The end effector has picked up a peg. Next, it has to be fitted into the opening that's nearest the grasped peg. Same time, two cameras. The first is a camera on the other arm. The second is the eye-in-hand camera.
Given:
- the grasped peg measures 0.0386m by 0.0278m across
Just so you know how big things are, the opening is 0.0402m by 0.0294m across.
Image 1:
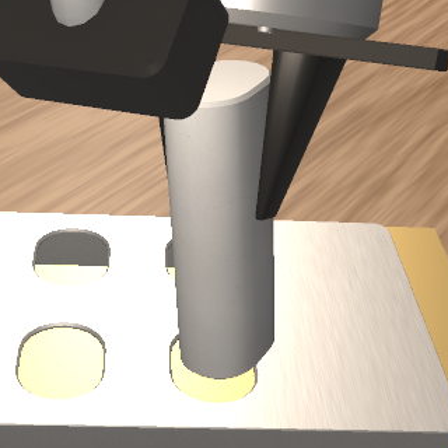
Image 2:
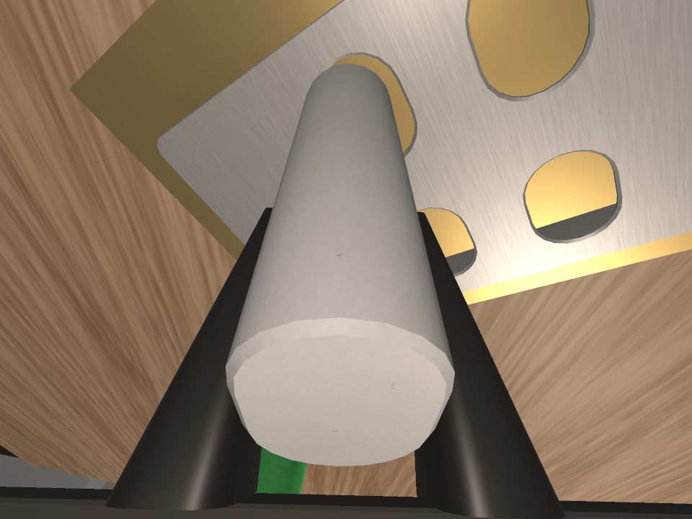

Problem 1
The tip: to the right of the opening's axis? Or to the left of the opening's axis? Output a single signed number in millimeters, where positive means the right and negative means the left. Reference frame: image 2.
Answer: -5.1

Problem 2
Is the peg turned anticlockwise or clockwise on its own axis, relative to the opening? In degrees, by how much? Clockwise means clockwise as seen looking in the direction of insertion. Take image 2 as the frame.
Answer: 33° clockwise

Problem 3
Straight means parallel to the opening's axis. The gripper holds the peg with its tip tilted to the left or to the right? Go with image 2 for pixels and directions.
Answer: The tip is tilted to the left.

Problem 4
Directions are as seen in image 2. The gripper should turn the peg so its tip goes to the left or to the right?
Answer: So the tip goes to the right.

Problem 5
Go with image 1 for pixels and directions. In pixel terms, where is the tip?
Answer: (227,348)

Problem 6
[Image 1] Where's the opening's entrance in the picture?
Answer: (212,362)

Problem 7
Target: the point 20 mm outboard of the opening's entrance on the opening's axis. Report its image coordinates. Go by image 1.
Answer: (217,318)

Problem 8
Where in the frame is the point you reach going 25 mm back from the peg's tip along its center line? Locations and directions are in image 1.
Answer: (225,288)

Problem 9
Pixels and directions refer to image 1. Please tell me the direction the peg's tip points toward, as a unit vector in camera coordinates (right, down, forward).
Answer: [0.06, 0.86, 0.51]

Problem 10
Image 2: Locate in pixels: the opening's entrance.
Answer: (365,117)

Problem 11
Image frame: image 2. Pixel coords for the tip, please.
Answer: (347,126)

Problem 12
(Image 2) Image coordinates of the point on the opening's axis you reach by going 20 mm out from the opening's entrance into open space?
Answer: (359,140)

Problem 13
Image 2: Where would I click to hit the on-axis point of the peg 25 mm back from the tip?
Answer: (346,160)

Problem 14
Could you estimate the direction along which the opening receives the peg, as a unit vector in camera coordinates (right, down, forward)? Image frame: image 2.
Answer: [0.15, -0.66, 0.74]

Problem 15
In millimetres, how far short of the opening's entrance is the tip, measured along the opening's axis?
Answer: 9.0 mm

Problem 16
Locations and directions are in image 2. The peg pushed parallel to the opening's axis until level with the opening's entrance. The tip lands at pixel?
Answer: (351,116)

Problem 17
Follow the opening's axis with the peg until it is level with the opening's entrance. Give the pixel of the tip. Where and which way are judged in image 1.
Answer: (225,367)

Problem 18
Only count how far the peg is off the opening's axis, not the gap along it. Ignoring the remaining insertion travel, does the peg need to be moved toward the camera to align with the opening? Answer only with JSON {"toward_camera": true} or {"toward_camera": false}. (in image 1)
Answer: {"toward_camera": false}

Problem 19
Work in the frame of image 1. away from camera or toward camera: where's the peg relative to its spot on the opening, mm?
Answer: toward camera, 2.2 mm
